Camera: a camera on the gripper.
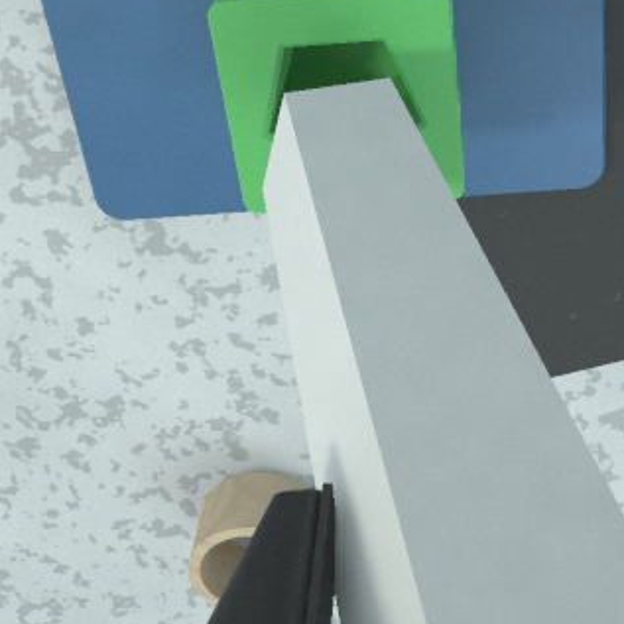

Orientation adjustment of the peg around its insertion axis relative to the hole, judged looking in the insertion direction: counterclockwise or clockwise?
counterclockwise
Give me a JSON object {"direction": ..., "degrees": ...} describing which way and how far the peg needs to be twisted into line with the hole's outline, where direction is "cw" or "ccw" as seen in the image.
{"direction": "ccw", "degrees": 2.1}
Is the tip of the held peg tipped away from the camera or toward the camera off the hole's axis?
Away
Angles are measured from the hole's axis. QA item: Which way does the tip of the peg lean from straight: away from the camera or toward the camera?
The tip leans 5.0° away from the camera.
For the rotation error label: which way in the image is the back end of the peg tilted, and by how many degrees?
Right, 13.5°
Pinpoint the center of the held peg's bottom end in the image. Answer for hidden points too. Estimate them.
x=342, y=147
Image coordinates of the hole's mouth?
x=341, y=106
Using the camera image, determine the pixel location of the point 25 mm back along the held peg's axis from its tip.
x=370, y=224
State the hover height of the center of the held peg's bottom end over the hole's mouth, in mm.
14.2
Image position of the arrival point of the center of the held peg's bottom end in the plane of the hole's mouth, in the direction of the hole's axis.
x=349, y=108
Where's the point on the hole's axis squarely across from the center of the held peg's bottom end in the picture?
x=334, y=145
